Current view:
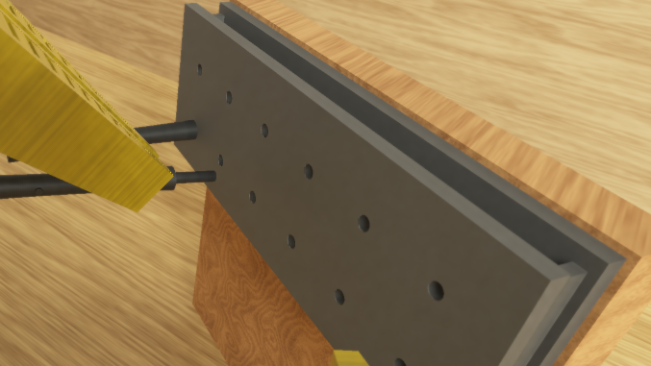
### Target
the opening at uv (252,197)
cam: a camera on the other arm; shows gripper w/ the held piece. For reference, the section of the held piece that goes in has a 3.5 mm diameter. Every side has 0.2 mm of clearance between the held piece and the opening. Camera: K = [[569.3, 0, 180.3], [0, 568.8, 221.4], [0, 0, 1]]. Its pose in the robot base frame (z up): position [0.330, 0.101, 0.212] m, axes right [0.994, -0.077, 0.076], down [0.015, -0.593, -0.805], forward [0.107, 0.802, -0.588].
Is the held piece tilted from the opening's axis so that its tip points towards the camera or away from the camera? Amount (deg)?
towards, 1°
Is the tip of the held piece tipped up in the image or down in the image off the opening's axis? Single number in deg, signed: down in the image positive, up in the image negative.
5
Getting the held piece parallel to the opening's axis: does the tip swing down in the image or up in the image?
up
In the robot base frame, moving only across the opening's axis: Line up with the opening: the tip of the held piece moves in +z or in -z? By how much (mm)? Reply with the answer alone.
-z, 5.5 mm
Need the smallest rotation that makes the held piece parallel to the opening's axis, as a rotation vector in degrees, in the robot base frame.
[1, -4, 4]
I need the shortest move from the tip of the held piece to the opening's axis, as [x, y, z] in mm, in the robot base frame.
[2.1, -6.5, -5.5]
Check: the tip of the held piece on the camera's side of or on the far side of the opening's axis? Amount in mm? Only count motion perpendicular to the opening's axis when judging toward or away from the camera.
far side, 2.3 mm
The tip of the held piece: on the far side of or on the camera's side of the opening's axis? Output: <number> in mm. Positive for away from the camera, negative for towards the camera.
2.3
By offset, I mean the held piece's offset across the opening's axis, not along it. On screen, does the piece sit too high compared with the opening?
Yes
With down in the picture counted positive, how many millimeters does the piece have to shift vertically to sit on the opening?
8.5 mm
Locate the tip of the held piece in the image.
(214, 176)
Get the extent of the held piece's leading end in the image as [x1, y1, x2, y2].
[212, 170, 216, 181]
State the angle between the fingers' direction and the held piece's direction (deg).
41°
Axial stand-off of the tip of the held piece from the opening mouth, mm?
10.8 mm
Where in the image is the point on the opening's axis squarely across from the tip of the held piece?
(221, 202)
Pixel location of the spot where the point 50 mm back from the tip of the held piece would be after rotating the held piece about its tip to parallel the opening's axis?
(53, 200)
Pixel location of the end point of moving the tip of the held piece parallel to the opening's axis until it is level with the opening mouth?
(244, 171)
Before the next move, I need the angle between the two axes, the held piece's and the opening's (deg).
5°
